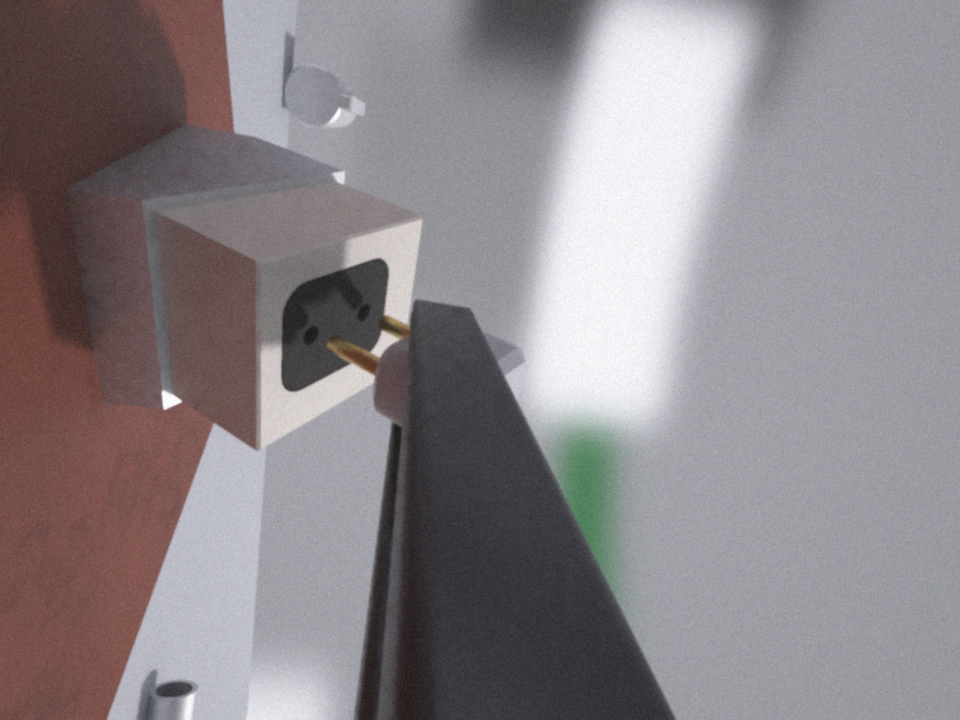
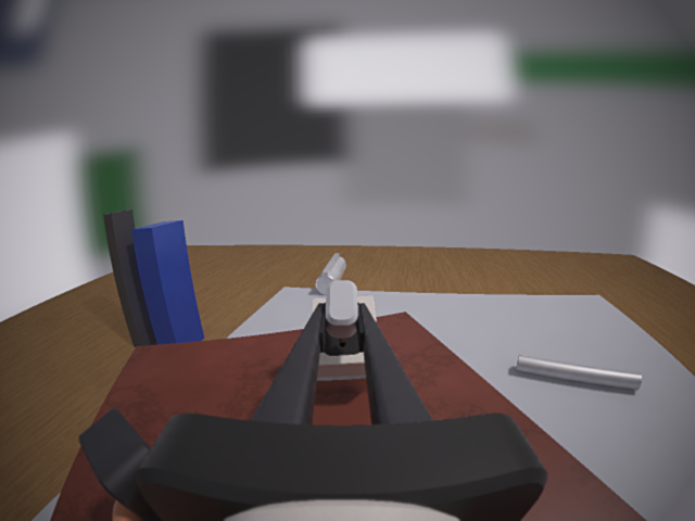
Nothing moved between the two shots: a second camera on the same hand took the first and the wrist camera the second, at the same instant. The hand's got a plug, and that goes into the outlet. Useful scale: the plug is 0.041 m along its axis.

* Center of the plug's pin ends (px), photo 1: (358, 331)
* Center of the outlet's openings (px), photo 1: (338, 323)
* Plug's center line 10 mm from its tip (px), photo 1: (389, 347)
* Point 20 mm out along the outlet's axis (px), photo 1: (401, 355)
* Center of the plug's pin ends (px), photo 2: (341, 328)
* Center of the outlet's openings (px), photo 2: (341, 332)
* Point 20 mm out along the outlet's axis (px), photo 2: (341, 320)
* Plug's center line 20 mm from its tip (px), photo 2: (341, 315)
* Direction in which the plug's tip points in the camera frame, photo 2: [0.00, 0.61, 0.79]
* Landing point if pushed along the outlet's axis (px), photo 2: (341, 331)
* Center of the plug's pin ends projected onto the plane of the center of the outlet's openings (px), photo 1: (341, 322)
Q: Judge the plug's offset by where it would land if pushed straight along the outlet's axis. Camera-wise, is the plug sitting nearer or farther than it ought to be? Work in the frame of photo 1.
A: farther
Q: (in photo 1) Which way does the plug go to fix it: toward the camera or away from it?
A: Toward the camera, 0.7 mm.
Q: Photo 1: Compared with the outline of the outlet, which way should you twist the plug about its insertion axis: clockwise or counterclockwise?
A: Twist it counterclockwise.
